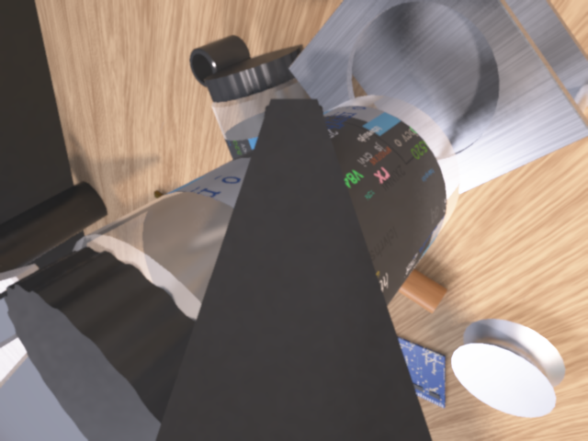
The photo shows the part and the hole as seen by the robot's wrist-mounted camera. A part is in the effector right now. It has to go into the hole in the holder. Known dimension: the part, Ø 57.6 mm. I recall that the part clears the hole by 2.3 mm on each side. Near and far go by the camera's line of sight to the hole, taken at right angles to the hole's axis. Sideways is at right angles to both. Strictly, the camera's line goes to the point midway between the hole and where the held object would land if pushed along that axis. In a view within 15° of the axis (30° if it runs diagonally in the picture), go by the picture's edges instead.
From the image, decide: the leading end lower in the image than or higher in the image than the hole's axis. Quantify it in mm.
15.7 mm lower
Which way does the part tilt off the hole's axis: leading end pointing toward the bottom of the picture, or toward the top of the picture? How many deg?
2 degrees down
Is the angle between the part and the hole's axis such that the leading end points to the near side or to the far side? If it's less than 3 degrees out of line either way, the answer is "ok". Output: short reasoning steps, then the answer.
If it were straight, the part would be seen about 40° from end-on
It's seen about 34° from end-on
Its back end leans 40 - 34 = 6° to the near side, so its leading end points to the far side
So: far side
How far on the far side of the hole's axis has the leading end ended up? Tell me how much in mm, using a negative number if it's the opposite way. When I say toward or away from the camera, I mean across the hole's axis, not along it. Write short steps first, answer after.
Leading end at [380, 173], hole at [414, 89]
Gap along the axis ≈ 33.5 mm
Pushed straight in, it lands at [419, 136]
Its miss has a component of 27.1 px to the far side
Scale that way ≈ 2.26 px/mm
Offset = 27.1 / 2.26 = 12.0 mm
So: 12.0
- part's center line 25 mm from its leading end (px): [347, 202]
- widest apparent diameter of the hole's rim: 161 px
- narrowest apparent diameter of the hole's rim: 150 px
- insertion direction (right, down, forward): [0.61, -0.53, 0.60]
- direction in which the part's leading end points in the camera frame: [0.57, -0.45, 0.69]
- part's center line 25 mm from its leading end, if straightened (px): [344, 208]
